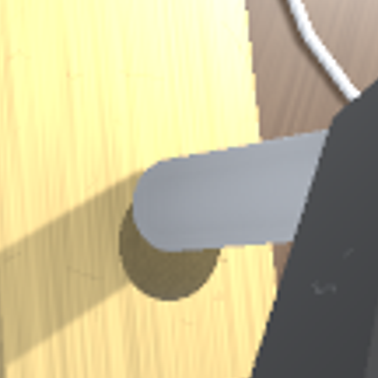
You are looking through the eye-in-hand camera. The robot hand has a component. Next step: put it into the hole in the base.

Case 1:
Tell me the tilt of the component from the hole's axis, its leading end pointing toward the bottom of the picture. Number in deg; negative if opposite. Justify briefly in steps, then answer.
Leading end at (170, 204)
30 mm back along its center line: (280, 190)
If it were straight, that would be at (282, 191)
The difference has a component of 1.6 px toward the top of the picture
At about 8.42 px/mm, that's 1.6 / 8.42 = 0.2 mm
Its tail end leans asin(0.2 / 30) = 0° that way
Final answer: 0
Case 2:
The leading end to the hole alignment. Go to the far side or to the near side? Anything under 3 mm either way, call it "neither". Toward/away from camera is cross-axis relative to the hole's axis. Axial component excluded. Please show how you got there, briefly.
Leading end at (170, 204), hole at (170, 241)
Gap along the axis ≈ 1.4 mm
Pushed straight in, it lands at (165, 205)
Its miss has a component of 3.1 px to the near side
Scale that way ≈ 6.58 px/mm
Offset = 3.1 / 6.58 = 0.5 mm
Final answer: neither
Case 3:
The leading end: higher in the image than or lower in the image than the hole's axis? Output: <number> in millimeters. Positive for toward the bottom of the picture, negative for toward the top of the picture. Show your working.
Leading end at (170, 204), hole at (170, 241)
Gap along the axis ≈ 1.4 mm
Pushed straight in, it lands at (165, 205)
Its miss has a component of 35.9 px toward the top of the picture
Scale that way ≈ 7.55 px/mm
Offset = 35.9 / 7.55 = 4.8 mm
Final answer: -4.8
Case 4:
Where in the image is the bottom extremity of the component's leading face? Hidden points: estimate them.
(172, 247)
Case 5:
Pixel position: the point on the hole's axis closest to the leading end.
(175, 240)
